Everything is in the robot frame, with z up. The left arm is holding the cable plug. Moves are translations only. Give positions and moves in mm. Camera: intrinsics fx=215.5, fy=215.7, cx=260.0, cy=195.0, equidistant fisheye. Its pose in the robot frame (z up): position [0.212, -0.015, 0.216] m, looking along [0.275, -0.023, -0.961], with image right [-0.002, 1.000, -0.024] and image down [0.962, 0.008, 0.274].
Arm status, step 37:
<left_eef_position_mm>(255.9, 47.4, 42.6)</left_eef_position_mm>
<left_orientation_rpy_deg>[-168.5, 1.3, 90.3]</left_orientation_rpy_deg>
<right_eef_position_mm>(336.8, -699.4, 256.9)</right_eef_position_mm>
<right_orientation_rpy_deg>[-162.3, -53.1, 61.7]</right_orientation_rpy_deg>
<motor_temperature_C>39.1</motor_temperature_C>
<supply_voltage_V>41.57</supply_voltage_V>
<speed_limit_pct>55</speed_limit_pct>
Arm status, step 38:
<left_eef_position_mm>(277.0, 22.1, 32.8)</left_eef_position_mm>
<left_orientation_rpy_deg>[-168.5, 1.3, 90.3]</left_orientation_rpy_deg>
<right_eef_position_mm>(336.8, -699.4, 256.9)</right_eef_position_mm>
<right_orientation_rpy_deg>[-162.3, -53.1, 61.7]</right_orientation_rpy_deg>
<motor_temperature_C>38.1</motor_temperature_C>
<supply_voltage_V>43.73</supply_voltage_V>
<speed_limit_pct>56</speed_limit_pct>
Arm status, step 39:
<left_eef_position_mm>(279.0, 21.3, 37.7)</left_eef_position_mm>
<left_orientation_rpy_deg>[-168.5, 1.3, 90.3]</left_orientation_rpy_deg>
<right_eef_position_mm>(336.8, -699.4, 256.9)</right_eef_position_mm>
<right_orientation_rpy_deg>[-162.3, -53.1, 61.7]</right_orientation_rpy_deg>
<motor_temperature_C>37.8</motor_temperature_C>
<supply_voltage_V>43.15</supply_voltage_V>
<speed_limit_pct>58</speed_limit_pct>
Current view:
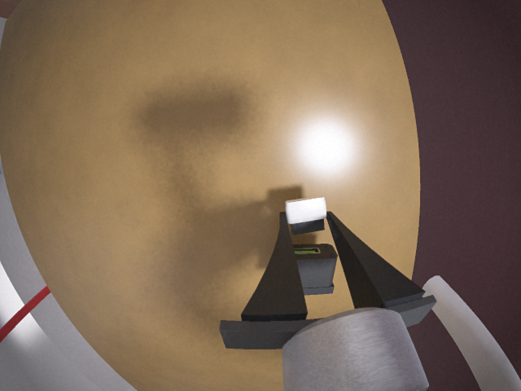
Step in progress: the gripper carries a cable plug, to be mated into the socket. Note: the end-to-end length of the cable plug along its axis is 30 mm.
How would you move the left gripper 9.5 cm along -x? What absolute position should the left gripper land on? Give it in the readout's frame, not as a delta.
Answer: (184.0, 21.3, 37.7)
